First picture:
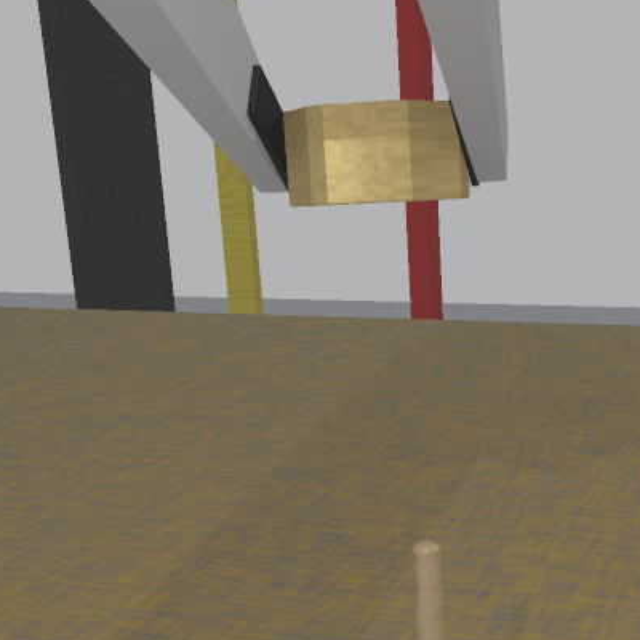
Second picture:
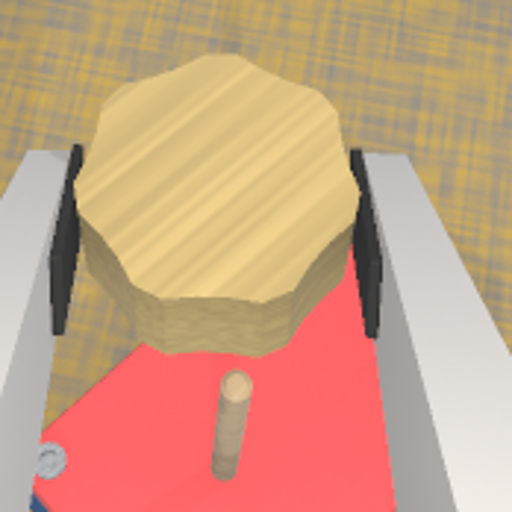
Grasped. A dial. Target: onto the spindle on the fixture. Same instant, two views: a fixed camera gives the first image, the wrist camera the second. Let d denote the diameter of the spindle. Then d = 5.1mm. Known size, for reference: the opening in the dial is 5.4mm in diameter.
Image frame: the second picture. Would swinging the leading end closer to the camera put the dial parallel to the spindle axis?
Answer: no
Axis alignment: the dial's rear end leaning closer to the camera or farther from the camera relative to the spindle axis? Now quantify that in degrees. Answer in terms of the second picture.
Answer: farther, 5°
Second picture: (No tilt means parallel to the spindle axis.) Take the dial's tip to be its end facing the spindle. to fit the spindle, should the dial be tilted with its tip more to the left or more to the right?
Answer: left
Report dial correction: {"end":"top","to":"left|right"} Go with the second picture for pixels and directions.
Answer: {"end":"top","to":"right"}
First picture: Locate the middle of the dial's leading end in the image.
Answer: (382, 202)
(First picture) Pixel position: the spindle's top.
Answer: (425, 543)
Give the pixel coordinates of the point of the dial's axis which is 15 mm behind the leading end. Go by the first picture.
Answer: (376, 112)
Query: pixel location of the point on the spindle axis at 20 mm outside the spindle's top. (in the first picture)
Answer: (420, 439)
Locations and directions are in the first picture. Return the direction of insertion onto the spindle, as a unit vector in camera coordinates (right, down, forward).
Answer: [0.04, 0.96, 0.27]
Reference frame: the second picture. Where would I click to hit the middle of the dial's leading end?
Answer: (216, 236)
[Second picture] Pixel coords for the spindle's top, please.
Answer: (236, 384)
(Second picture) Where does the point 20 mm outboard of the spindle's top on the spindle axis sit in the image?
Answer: (242, 346)
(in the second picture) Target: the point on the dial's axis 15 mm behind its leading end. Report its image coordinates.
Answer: (217, 176)
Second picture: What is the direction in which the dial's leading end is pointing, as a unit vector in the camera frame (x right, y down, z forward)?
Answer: [0.00, 0.58, 0.81]
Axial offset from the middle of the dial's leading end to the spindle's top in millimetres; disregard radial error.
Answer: 61.9 mm
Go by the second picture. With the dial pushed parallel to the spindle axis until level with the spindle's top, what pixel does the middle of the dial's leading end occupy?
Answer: (205, 379)
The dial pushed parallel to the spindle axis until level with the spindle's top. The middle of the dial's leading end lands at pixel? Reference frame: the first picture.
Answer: (400, 541)
